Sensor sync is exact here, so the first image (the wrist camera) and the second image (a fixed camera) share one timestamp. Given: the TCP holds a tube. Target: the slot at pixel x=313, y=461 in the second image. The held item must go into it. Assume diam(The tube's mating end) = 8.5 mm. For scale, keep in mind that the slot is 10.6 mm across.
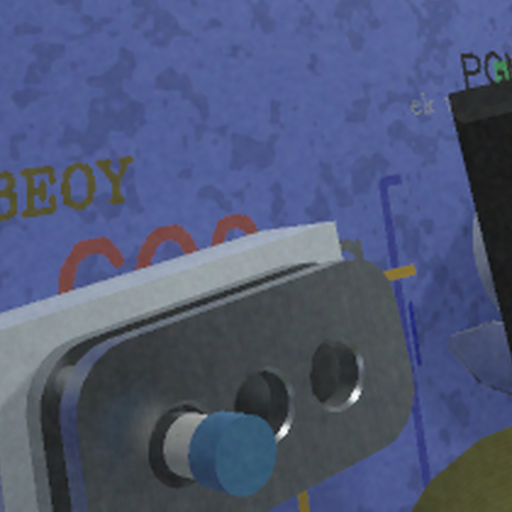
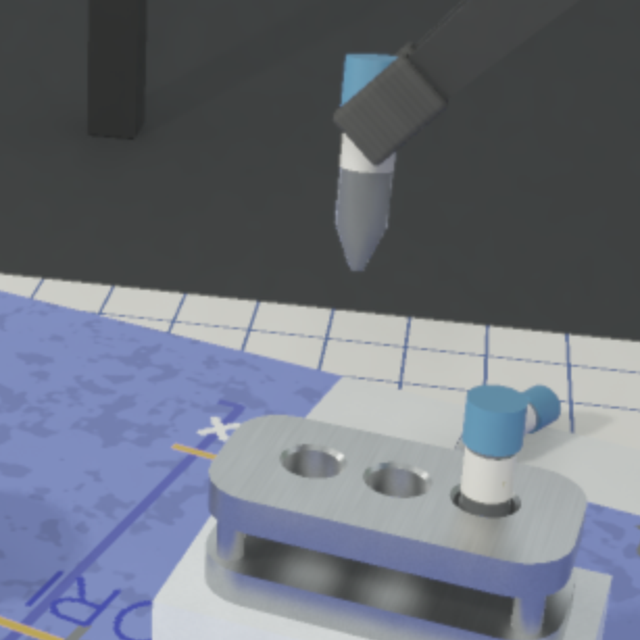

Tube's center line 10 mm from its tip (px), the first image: (504, 357)
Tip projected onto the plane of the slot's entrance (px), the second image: (339, 491)

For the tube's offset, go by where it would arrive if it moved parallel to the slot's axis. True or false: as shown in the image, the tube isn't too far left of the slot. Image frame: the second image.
True

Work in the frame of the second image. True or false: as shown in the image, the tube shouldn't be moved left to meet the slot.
False
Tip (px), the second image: (356, 269)
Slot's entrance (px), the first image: (337, 373)

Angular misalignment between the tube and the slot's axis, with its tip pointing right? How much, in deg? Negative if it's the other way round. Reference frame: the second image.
-1
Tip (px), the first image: (453, 342)
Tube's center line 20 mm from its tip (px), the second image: (368, 150)

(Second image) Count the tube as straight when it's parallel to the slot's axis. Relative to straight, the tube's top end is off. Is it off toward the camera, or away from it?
away

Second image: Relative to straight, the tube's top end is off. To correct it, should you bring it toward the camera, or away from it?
toward

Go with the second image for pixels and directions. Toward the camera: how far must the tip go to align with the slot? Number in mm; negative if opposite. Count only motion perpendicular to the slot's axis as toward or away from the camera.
-9.5

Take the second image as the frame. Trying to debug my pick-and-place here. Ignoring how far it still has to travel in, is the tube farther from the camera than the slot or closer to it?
Closer
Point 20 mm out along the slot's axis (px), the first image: (406, 378)
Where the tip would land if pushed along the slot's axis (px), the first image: (295, 339)
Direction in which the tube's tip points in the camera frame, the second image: [-0.06, 0.97, 0.22]

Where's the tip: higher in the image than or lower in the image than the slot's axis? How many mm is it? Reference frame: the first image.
Higher, 5.2 mm

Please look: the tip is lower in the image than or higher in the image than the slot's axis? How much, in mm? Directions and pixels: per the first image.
Higher, 5.2 mm
